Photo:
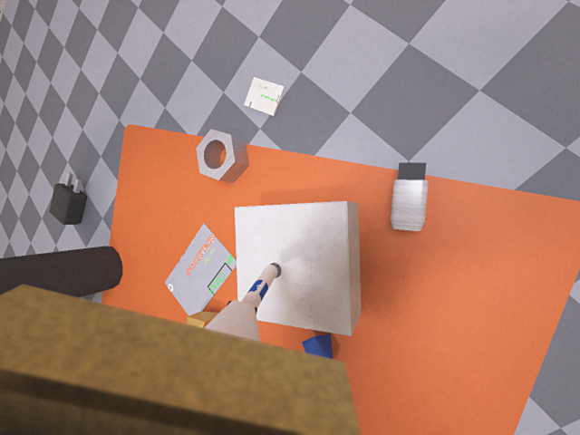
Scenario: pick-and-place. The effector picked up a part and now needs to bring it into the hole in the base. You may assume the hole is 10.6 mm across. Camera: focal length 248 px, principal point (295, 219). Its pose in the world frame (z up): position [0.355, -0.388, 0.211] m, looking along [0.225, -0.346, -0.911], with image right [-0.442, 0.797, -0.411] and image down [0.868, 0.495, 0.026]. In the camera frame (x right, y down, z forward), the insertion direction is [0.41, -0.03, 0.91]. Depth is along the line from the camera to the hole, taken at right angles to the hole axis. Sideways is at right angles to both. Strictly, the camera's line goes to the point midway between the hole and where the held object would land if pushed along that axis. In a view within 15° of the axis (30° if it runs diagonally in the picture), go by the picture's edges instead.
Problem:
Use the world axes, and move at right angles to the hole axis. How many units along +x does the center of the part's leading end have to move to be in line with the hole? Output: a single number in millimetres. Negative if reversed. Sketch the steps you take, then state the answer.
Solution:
Move down in the image ≈ 3.5 mm, along [0.59, 0.80, 0.00]
Move farther from the camera ≈ 6.4 mm, along [0.80, -0.59, 0.00]
x: 3.5 × 0.59 + 6.4 × 0.8 = 7.2 mm
So: 7.2
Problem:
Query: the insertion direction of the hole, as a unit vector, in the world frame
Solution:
[0.00, 0.00, -1.00]
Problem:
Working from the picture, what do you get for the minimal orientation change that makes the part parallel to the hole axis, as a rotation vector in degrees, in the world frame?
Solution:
[18, -1, 0]
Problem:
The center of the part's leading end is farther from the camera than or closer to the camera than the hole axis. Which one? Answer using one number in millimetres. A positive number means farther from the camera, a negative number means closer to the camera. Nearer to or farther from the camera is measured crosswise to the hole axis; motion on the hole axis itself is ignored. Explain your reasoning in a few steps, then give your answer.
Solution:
Leading end at (275, 264), hole at (274, 270)
Gap along the axis ≈ 6.7 mm
Pushed straight in, it lands at (280, 262)
Its miss has a component of 8.3 px closer to the camera
Scale that way ≈ 1.28 px/mm
Offset = 8.3 / 1.28 = 6.5 mm
So: -6.5
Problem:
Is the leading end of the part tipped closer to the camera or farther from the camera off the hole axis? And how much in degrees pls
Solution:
10° farther
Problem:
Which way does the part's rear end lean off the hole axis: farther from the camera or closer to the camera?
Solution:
closer
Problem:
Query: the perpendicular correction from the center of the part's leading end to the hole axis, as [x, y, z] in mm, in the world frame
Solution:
[7.2, -1.1, 0.0]
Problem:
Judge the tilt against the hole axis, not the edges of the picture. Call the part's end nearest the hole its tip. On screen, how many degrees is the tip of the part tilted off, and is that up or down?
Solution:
15°, up
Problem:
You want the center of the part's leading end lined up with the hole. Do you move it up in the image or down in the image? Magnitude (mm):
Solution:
3.5 mm down
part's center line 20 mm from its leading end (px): (267, 277)
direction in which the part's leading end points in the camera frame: [0.16, -0.20, 0.97]
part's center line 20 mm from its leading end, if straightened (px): (258, 270)
